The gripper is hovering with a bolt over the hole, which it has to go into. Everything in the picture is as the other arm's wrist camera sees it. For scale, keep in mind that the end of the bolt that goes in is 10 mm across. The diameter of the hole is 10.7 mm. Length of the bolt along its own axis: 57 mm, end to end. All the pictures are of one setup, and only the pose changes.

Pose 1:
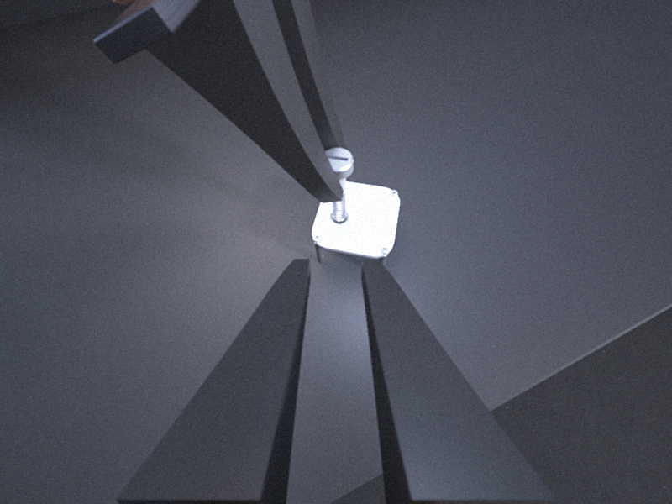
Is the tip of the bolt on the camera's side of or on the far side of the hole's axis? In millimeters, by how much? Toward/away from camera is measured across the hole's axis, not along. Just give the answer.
0 mm
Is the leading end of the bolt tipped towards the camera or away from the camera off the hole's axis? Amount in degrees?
0 degrees

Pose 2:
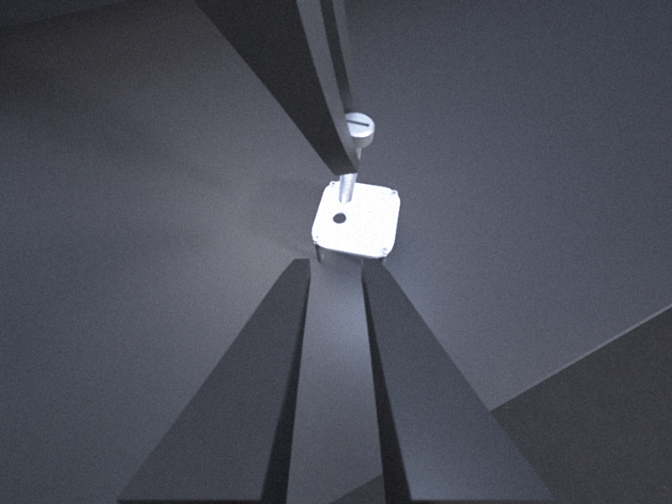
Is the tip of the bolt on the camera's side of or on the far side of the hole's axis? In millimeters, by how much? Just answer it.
Camera's side, 3 mm
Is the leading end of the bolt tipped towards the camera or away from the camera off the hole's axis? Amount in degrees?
Towards, 3 degrees

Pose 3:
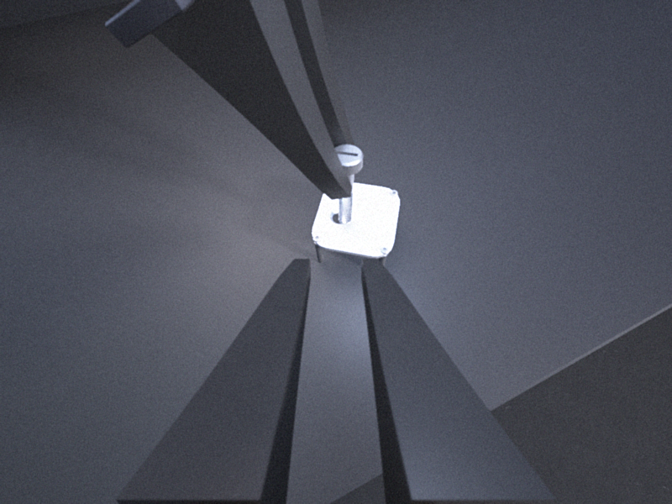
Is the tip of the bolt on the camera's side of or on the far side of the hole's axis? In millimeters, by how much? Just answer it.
Camera's side, 5 mm
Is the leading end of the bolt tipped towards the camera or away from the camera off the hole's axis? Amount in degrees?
Towards, 6 degrees

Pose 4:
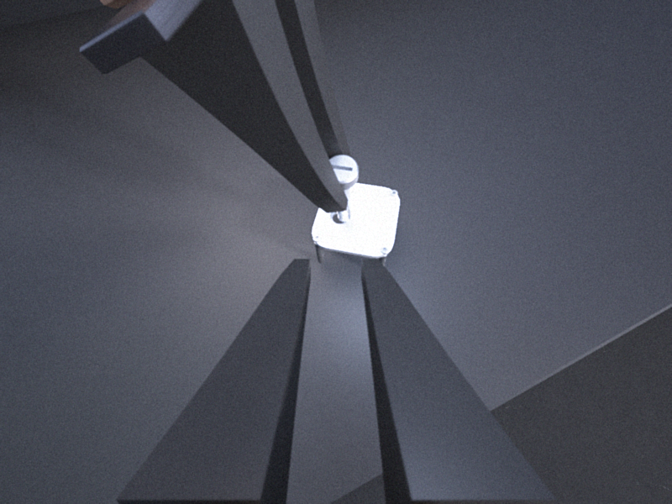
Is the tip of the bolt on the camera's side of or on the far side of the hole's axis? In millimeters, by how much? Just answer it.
Camera's side, 2 mm
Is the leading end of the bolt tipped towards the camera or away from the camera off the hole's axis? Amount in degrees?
Away, 8 degrees

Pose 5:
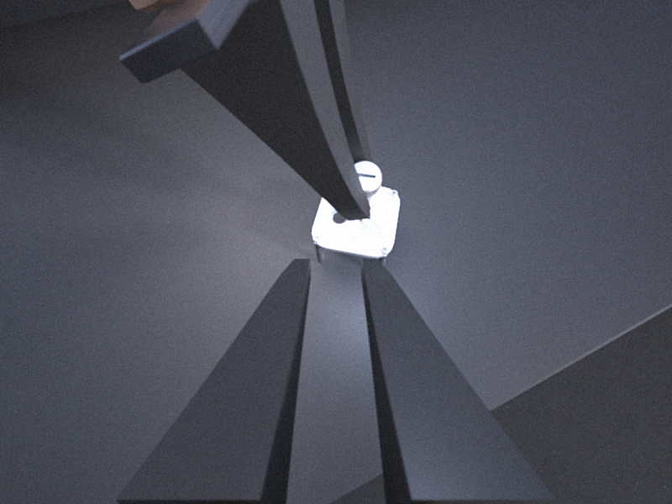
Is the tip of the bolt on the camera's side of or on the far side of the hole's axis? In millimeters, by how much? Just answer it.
Camera's side, 4 mm
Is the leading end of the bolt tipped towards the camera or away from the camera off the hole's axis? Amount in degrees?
Away, 12 degrees

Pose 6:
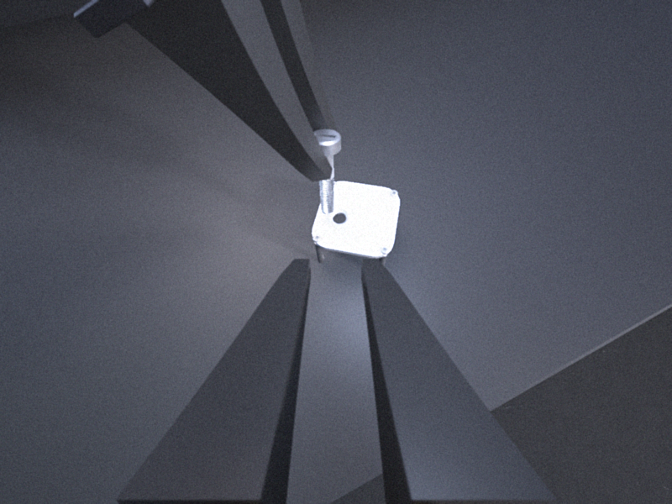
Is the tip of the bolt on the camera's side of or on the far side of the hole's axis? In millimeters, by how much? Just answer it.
Far side, 1 mm
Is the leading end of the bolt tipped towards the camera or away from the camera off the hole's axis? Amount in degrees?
Towards, 13 degrees

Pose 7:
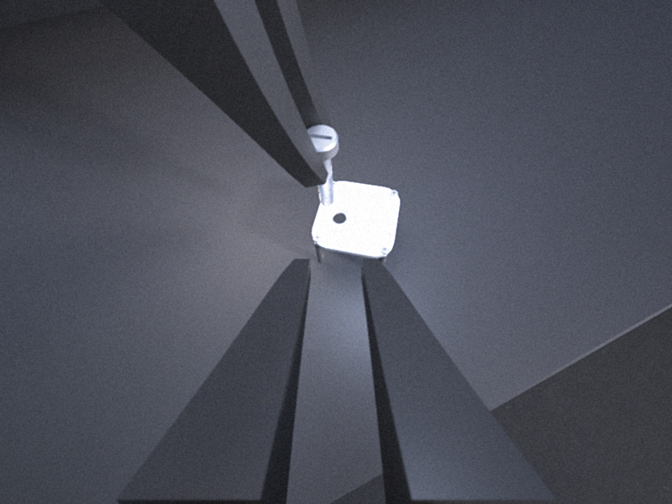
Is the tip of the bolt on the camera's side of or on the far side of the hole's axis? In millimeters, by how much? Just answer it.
Far side, 1 mm
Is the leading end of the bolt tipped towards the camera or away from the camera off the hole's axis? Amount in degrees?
Away, 3 degrees

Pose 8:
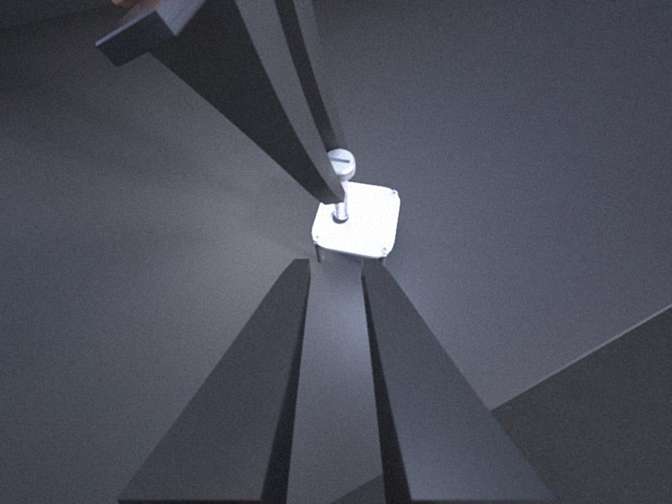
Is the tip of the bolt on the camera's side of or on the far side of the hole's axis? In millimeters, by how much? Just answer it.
Far side, 2 mm
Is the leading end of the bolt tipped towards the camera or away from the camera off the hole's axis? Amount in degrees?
Away, 3 degrees
